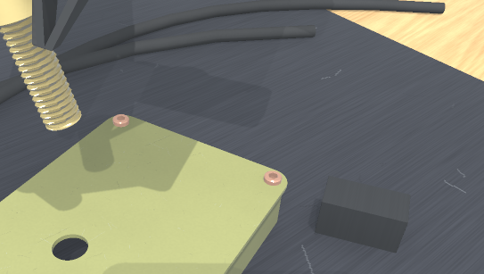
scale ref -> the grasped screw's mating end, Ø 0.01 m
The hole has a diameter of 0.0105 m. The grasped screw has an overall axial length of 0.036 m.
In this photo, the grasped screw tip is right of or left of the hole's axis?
right
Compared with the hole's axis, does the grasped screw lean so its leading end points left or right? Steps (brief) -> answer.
Leading end at (63, 121)
30 mm back along its center line: (12, 7)
If it were straight, that would be at (45, 8)
The difference has a component of 32.4 px left
At about 4.66 px/mm, that's 32.4 / 4.66 = 7.0 mm
Its back end leans asin(7.0 / 30) = 13° that way, so its leading end points right
So: right
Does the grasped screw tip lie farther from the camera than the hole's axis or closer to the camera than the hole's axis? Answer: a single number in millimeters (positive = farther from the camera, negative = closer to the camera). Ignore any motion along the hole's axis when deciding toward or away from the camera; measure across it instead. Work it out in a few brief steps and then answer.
Leading end at (63, 121), hole at (70, 247)
Gap along the axis ≈ 38.4 mm
Pushed straight in, it lands at (81, 226)
Its miss has a component of 18.4 px farther from the camera
Scale that way ≈ 2.36 px/mm
Offset = 18.4 / 2.36 = 7.8 mm
So: 7.8
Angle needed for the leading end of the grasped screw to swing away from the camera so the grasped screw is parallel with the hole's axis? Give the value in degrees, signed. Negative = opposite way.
10
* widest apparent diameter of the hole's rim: 37 px
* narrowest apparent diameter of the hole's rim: 25 px
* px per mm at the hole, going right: 3.5
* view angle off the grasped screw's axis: 67°
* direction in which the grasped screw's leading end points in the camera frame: [0.22, 0.77, 0.60]
